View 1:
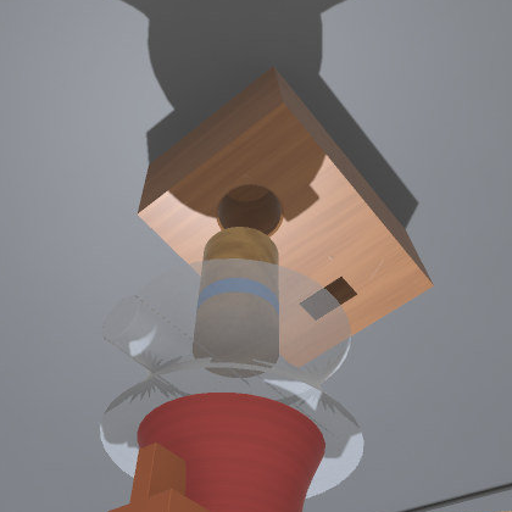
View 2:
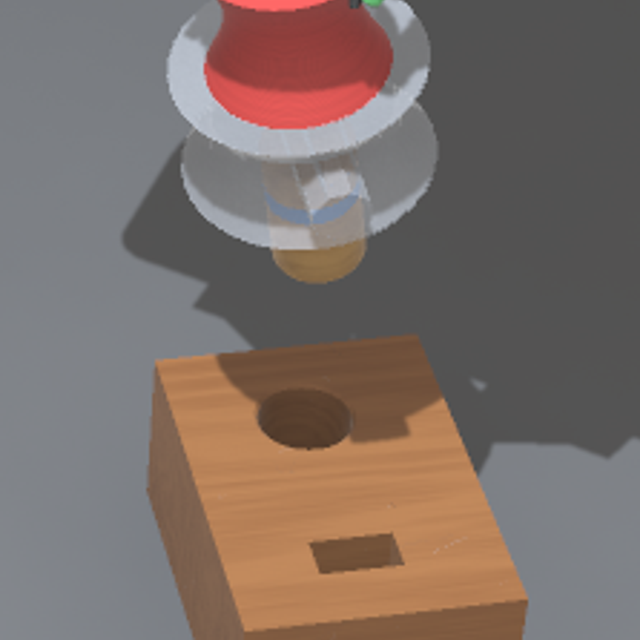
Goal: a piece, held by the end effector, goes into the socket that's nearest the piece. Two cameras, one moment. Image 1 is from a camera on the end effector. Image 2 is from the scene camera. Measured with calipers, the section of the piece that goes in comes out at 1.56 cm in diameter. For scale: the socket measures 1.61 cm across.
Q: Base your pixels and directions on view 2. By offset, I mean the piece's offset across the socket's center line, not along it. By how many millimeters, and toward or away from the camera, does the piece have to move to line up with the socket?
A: 7.8 mm toward the camera.

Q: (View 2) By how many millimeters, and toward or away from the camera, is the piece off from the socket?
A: 7.8 mm away from the camera.

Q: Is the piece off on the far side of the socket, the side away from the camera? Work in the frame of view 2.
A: Yes

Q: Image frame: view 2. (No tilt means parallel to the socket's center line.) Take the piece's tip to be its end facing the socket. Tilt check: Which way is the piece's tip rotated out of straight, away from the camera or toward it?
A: The tip is rotated 10° away from the camera.

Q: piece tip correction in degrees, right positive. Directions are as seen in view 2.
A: -8

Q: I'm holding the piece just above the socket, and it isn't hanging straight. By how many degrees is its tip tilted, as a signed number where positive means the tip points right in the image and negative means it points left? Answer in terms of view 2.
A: 8°

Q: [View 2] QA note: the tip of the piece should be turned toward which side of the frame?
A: Left
